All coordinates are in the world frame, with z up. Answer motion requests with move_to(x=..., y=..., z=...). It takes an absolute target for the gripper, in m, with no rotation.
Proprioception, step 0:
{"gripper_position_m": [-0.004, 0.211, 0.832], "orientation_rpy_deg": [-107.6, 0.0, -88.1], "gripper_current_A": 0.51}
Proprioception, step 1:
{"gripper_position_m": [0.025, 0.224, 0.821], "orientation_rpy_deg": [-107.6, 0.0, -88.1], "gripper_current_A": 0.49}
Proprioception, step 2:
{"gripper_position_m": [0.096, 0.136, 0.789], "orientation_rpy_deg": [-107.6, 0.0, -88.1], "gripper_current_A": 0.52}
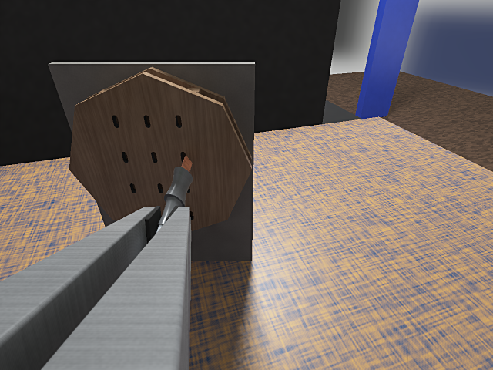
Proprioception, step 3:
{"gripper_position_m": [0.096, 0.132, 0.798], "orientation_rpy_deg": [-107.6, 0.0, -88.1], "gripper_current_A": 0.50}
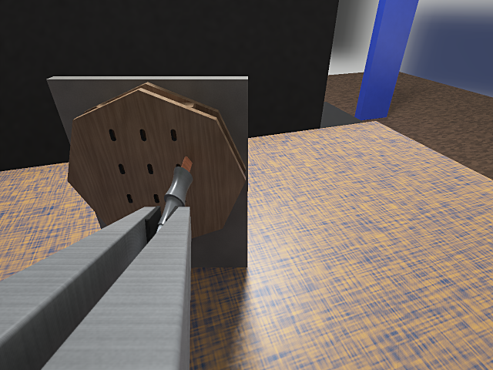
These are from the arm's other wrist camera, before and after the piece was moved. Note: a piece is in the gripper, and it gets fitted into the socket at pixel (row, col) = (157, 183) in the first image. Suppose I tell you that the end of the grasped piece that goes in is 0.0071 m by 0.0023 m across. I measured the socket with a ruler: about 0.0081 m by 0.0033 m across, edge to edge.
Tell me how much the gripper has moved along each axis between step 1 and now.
[0.071, -0.092, -0.023]
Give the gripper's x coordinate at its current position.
0.096 m
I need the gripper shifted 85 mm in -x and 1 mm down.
move_to(x=0.011, y=0.132, z=0.797)
